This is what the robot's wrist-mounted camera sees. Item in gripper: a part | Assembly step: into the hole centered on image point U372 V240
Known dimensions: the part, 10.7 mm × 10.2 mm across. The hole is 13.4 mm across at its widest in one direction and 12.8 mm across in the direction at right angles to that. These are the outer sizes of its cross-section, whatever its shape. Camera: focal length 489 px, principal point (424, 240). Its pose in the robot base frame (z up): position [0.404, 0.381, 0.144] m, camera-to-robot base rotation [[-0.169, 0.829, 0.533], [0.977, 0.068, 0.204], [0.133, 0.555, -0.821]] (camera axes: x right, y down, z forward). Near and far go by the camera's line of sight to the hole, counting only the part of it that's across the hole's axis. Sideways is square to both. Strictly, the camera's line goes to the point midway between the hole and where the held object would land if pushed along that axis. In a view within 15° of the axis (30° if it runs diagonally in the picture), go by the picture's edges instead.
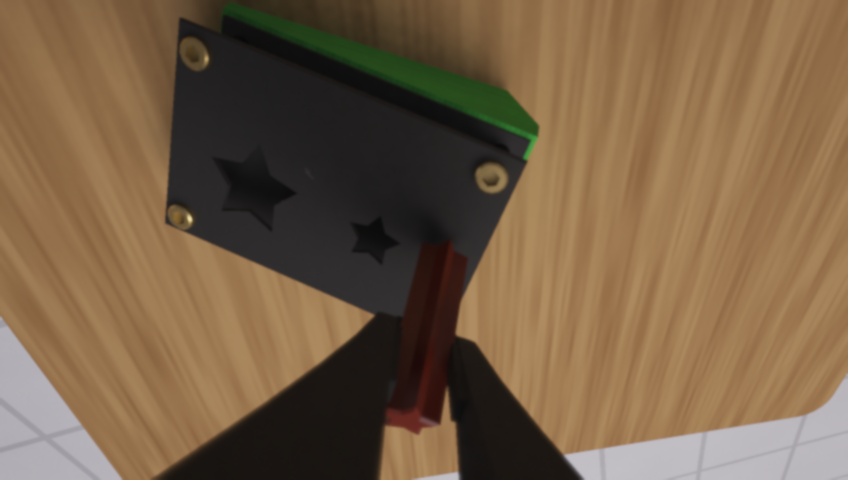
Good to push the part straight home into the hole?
Not yet. Tilt the part's rear end 10 degrees to the left and 16 degrees nearer to the camera, pivoting on its tip. Move the part 15.6 mm to the left and 8.9 mm further from the camera. Then slide it straight in.

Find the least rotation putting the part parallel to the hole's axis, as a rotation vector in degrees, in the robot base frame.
[6, -17, -6]

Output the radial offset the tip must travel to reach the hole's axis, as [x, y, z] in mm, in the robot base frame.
[4.1, -16.3, -6.3]

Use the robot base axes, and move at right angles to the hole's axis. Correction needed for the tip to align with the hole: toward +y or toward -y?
-y

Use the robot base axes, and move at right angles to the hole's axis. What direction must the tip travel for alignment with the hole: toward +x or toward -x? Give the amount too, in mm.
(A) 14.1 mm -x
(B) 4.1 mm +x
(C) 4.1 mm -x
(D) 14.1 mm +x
B

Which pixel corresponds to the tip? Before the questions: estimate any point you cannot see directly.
(443, 253)

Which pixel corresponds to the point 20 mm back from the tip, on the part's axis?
(427, 327)

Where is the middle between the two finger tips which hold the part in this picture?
(423, 333)

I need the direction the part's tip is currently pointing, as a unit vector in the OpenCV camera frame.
[0.18, -0.70, 0.69]

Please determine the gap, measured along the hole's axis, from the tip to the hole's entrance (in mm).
3.9

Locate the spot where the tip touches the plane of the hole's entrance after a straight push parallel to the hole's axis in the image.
(446, 245)

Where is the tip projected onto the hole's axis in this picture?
(367, 247)

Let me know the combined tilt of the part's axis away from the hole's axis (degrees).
19
